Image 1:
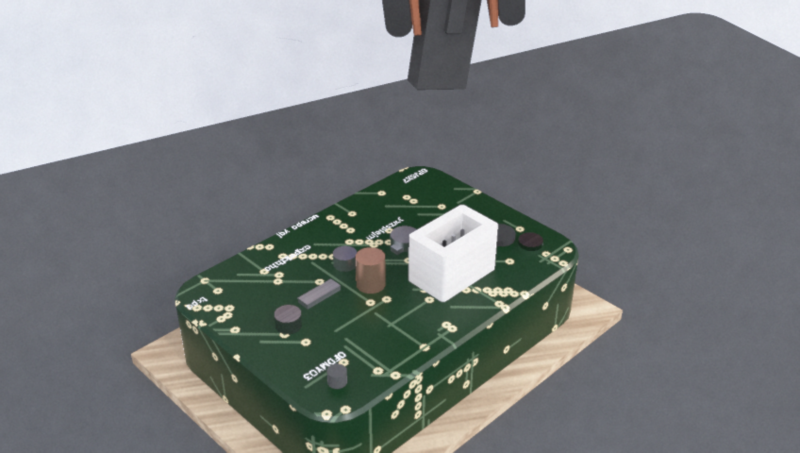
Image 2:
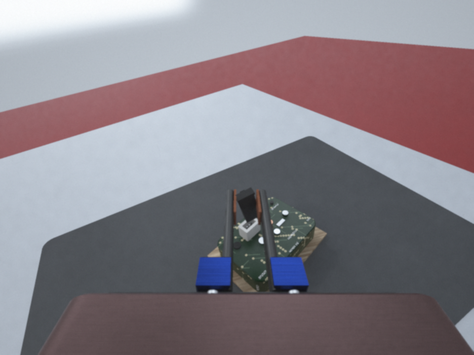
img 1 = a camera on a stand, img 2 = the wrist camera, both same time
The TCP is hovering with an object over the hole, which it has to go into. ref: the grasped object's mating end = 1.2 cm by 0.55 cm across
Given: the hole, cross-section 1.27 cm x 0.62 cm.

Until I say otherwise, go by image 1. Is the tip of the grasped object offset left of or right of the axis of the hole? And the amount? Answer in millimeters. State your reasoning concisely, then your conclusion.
Lower end at (436, 85), hole at (453, 229)
Gap along the axis ≈ 27.6 mm
Pushed straight in, it lands at (433, 189)
Its miss has a component of 21.8 px left
Scale that way ≈ 4.32 px/mm
Offset = 21.8 / 4.32 = 5.0 mm
So: Left, 5.0 mm
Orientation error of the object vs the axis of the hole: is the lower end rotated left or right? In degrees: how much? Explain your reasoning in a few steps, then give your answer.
Lower end at (436, 85)
10 mm back along its center line: (443, 42)
If it were straight, that would be at (437, 43)
The difference has a component of 5.9 px right
At about 4.63 px/mm, that's 5.9 / 4.63 = 1.3 mm
Its top leans asin(1.3 / 10) = 7° that way, so its lower end points left
So: Left, 7°
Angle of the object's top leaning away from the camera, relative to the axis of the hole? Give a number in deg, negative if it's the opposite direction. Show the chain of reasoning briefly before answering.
If it were straight, the object would be seen about 63° from end-on
It's seen about 70° from end-on
Its top leans 70 - 63 = 7° away from the camera, so its lower end points toward the camera
So: +7
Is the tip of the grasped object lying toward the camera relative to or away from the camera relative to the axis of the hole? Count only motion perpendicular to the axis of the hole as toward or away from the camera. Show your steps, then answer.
Image 1: lower end at (436, 85), hole at (453, 229)
Image 2: lower end at (252, 217), hole at (249, 223)
Let g be the gap along the axis, d the offset away from image 1's camera, and s the offset to the right in image 1
s ≈ -5.1 mm
In image 1 it looks 31.9 mm out along the axis: 0.81 g + 0.58 d + 0.01 s = 31.9
In image 2 it looks 4.7 mm out along the axis: 0.64 g - 0.77 d + 0.08 s = 4.7
Solving: g = 27.7 mm, d = 16.4 mm
So: Away
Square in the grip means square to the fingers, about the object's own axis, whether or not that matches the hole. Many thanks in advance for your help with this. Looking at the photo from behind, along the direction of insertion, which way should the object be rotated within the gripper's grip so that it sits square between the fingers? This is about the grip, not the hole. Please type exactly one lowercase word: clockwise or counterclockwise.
clockwise
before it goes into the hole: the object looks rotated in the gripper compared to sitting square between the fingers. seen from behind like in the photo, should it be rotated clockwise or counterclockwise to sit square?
clockwise
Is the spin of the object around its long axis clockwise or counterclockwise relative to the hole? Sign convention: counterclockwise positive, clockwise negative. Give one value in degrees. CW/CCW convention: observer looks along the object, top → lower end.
-22
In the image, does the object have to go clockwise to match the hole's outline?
No.
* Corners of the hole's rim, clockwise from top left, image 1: (424, 235), (462, 213), (482, 224), (444, 247)
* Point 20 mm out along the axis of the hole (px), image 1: (457, 153)
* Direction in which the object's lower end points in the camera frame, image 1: [-0.14, 0.87, 0.48]
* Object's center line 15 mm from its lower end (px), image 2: (248, 205)
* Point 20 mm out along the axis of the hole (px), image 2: (247, 208)
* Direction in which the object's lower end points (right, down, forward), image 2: [0.24, 0.68, 0.70]
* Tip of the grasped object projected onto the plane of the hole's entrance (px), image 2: (254, 238)
